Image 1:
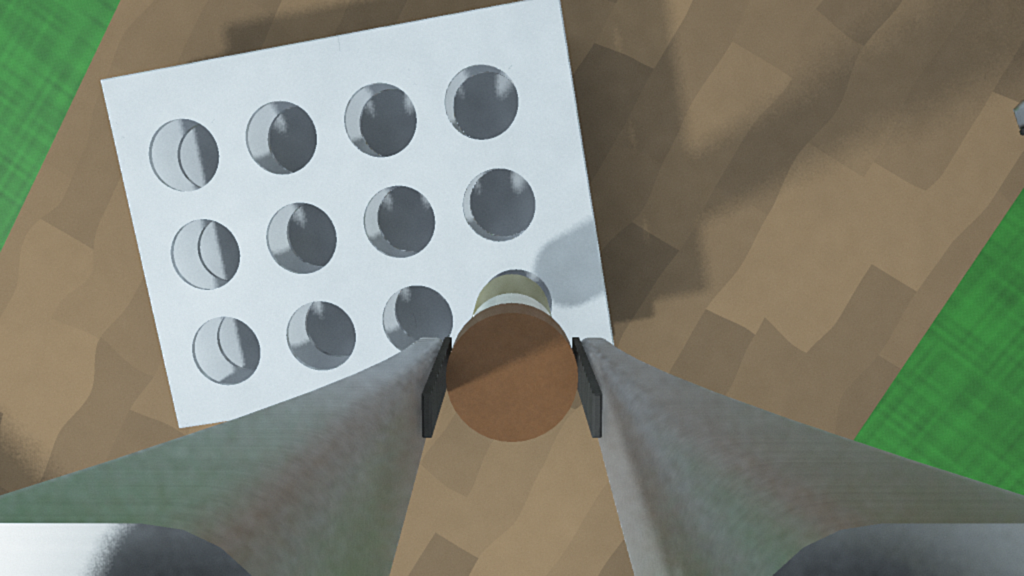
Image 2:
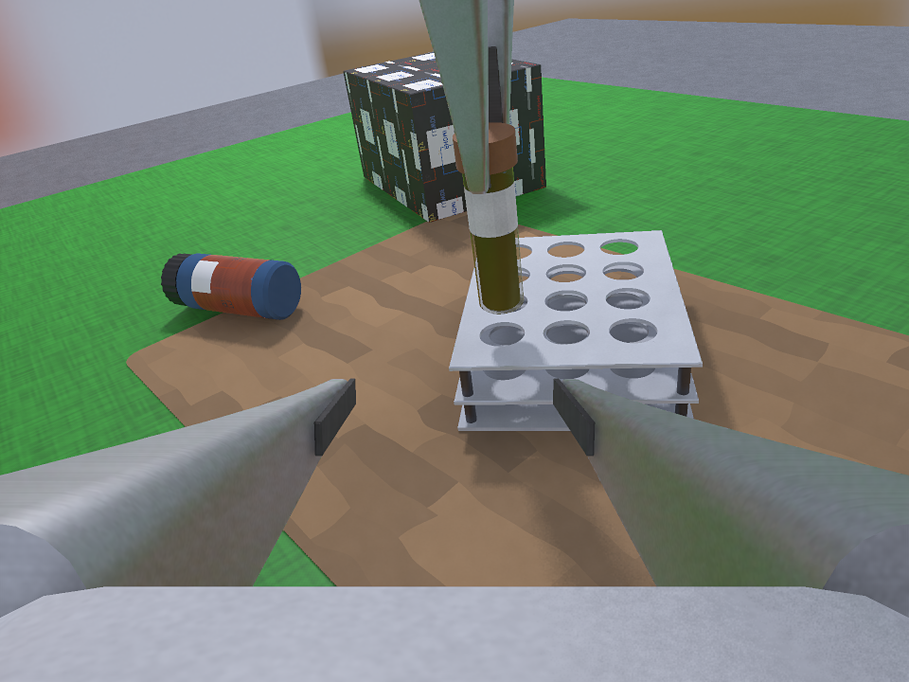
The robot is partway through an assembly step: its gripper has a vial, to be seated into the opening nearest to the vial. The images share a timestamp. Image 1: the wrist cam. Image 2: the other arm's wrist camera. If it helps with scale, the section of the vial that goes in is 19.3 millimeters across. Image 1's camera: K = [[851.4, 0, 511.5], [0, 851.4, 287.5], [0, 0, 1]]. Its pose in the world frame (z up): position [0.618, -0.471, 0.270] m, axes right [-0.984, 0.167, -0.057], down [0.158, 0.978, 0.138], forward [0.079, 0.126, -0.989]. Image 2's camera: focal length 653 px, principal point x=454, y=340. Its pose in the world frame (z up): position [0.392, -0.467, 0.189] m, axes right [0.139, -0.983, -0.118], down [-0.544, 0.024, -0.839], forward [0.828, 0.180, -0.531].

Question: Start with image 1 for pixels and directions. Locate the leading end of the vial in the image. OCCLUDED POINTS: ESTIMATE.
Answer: x=511, y=310

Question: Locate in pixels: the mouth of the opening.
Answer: x=516, y=305

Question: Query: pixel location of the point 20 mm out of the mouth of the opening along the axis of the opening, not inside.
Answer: x=511, y=317

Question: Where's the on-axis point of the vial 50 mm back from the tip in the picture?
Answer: x=511, y=349

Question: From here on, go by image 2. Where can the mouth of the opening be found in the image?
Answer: x=502, y=333

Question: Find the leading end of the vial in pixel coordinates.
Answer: x=501, y=303

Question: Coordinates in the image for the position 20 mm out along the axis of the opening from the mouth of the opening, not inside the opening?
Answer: x=498, y=294

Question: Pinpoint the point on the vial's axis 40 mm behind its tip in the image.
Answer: x=492, y=218

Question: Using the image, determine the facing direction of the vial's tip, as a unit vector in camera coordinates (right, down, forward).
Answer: [0.13, 0.81, 0.58]

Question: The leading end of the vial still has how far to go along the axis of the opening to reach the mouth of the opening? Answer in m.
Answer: 0.0157 m

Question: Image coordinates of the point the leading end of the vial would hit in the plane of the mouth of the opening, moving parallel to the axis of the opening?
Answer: x=504, y=333

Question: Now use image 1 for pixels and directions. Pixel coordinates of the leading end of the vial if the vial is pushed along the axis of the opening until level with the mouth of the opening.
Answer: x=515, y=301

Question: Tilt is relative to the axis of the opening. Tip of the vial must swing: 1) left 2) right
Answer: 2

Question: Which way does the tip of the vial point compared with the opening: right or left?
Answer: Left

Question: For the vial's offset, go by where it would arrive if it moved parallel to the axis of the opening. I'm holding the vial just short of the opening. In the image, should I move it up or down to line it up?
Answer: down

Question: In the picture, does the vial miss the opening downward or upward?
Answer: It misses upward in the picture.

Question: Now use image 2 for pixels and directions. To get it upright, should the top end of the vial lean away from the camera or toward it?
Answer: away

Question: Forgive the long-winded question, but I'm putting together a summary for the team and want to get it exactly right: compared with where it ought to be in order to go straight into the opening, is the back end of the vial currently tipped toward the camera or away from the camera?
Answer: Toward
